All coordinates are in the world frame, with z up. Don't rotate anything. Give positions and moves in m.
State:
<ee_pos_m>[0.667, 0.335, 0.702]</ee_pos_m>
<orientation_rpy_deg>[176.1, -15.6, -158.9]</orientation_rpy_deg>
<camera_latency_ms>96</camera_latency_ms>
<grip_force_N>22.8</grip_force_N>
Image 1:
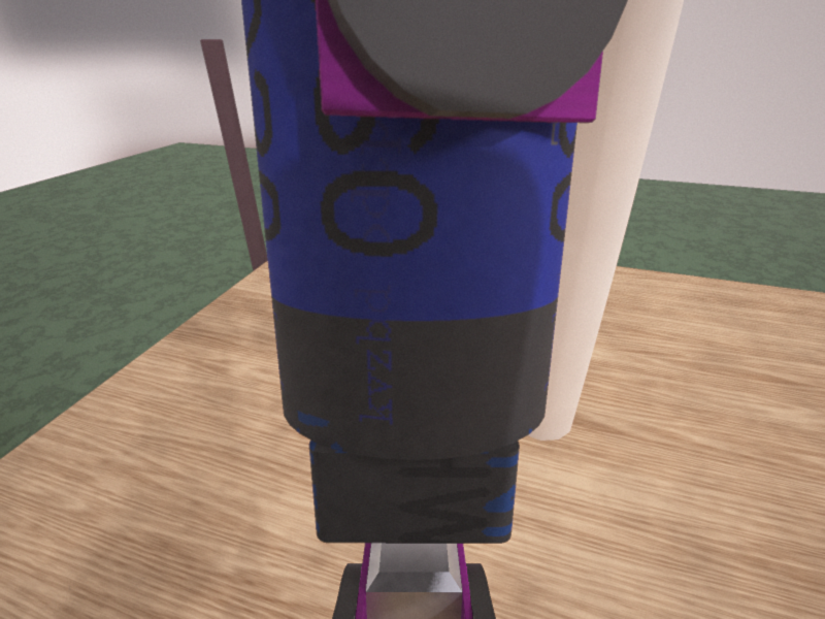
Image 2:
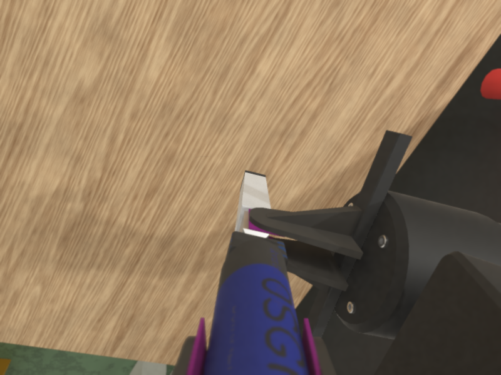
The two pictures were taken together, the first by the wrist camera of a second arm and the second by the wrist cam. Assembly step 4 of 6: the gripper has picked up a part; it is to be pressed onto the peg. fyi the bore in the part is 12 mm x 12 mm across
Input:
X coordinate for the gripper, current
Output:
0.667
